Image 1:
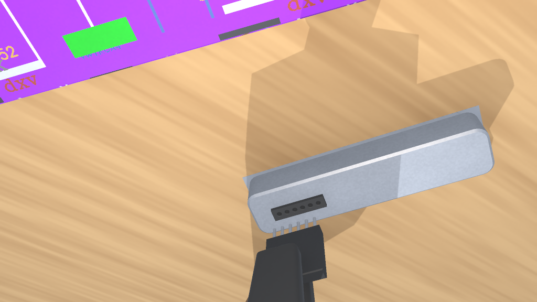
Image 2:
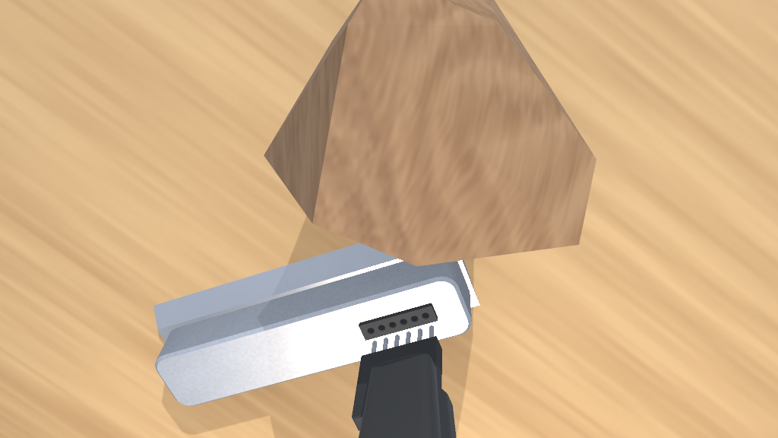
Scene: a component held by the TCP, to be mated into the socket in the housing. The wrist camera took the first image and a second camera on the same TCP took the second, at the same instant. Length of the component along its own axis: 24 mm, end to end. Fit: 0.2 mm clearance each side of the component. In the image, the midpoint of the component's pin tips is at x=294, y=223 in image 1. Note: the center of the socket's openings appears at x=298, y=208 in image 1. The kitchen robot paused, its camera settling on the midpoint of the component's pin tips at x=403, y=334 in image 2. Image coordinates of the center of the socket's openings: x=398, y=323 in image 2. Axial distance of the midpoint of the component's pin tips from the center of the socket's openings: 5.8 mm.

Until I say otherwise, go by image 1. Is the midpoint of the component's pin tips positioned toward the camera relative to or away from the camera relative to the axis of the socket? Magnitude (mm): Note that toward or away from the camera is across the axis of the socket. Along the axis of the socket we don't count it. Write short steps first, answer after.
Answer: Image 1: tip at x=294, y=223, socket at x=298, y=208
Image 2: tip at x=403, y=334, socket at x=398, y=323
Let g be the gap along the axis, d the offset away from image 1's camera, and s the offset to the right in image 1
s ≈ -1.4 mm
In image 1 it looks 4.5 mm out along the axis: 0.59 g + 0.81 d + 0.01 s = 4.5
In image 2 it looks 2.3 mm out along the axis: 0.6 g - 0.8 d + 0.07 s = 2.3
Solving: g = 5.8 mm, d = 1.4 mm
Answer: away, 1.4 mm
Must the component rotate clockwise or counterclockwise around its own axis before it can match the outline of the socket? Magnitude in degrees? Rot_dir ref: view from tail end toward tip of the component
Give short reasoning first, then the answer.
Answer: Across its tip, its midline runs from x=273, y=229 to x=315, y=217
Matched to the socket, that would run from x=273, y=229 to x=315, y=217
So it's rolled about 0°
Answer: 0°
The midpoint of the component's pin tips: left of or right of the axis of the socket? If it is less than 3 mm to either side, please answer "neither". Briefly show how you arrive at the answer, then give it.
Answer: Tip at x=294, y=223, socket at x=298, y=208
Gap along the axis ≈ 5.8 mm
Pushed straight in, it lands at x=294, y=212
Its miss has a component of 4.4 px left
Scale that way ≈ 3.24 px/mm
Offset = 4.4 / 3.24 = 1.4 mm
Answer: neither
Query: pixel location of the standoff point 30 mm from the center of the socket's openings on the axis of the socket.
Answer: x=299, y=277
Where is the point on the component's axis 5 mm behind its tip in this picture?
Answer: x=294, y=234
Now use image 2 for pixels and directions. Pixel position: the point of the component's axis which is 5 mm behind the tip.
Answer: x=401, y=349
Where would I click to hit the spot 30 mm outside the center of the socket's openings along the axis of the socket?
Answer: x=390, y=422
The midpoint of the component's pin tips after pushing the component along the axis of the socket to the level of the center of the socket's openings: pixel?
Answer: x=404, y=318
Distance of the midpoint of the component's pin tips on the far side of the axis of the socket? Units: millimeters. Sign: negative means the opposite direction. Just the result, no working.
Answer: -1.5
